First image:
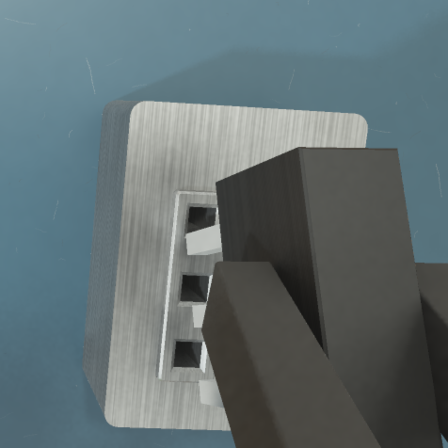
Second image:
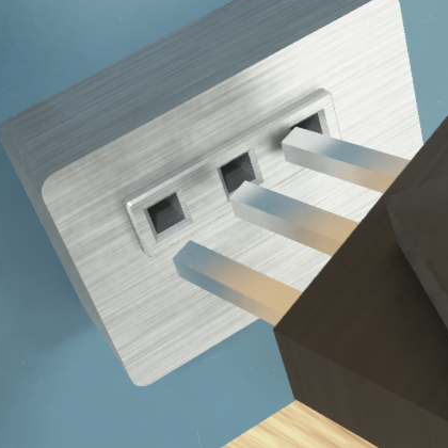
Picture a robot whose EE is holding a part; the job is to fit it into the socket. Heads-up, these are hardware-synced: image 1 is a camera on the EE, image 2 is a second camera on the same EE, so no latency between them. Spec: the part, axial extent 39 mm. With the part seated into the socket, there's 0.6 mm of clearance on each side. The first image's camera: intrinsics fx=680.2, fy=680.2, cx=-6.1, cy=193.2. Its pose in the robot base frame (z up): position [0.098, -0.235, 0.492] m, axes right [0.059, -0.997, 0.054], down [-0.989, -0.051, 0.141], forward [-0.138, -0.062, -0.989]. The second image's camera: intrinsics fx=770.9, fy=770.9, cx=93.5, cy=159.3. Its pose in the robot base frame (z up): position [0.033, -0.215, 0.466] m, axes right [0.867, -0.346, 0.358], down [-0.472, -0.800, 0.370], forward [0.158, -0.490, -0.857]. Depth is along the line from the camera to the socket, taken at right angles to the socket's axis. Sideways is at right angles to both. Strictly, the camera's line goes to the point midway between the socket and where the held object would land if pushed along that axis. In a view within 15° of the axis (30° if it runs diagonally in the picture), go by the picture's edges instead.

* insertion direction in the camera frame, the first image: [-0.05, -0.14, 0.99]
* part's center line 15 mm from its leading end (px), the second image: (337, 236)
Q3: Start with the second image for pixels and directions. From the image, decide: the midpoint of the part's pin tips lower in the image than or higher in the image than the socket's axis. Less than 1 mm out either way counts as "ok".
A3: lower
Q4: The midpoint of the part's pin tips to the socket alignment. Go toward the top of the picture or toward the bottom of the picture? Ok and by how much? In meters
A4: 0.0026 m up
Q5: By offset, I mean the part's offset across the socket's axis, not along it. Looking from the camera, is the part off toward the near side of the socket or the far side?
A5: Near side
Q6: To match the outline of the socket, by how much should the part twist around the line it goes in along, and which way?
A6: Clockwise, 3°.
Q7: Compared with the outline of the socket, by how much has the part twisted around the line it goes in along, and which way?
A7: Anticlockwise, 3°.
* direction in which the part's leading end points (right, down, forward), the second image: [-0.66, -0.28, 0.69]
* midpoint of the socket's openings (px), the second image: (240, 175)
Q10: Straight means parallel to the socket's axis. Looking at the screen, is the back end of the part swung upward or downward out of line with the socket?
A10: upward
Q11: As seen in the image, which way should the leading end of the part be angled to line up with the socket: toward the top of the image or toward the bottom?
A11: top
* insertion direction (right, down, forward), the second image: [-0.36, -0.37, 0.86]
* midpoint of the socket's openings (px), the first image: (196, 289)
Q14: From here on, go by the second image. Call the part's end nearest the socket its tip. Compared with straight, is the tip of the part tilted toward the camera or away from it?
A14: The tip is tilted 15° toward the camera.
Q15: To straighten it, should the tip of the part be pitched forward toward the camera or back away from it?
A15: The tip should be pitched back away from the camera.
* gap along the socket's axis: 0.0049 m
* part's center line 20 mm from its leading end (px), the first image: (272, 313)
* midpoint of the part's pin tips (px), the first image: (203, 316)
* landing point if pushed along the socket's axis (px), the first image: (193, 307)
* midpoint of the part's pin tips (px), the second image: (240, 198)
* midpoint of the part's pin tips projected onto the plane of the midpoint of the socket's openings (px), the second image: (221, 184)
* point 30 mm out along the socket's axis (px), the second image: (384, 282)
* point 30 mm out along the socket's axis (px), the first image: (276, 354)
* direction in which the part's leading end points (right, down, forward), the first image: [-0.18, 0.19, 0.96]
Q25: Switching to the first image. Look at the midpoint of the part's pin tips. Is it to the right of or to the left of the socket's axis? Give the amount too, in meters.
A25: 0.0004 m left
